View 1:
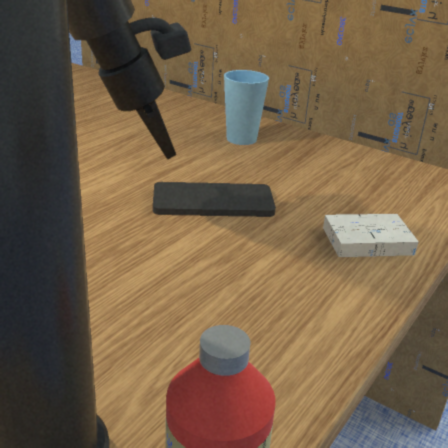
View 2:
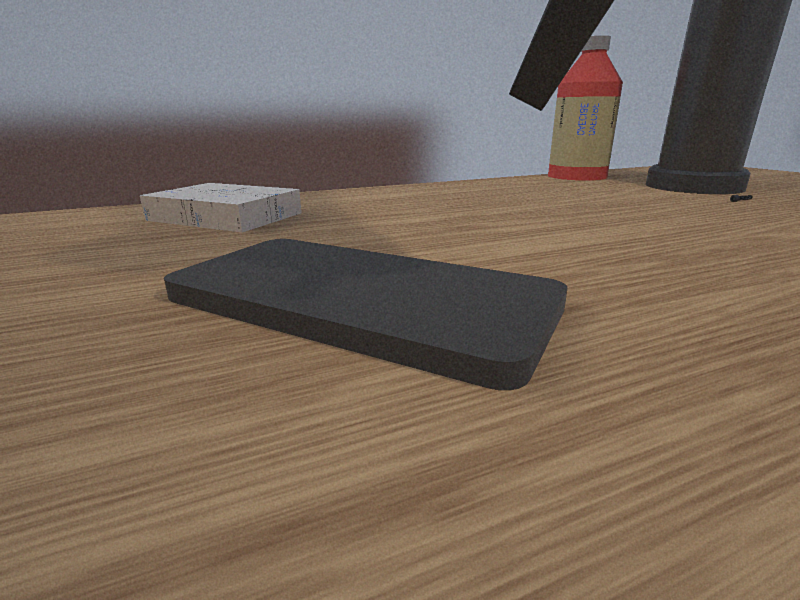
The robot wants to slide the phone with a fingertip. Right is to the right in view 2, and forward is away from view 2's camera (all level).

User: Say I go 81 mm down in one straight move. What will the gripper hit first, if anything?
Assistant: The phone
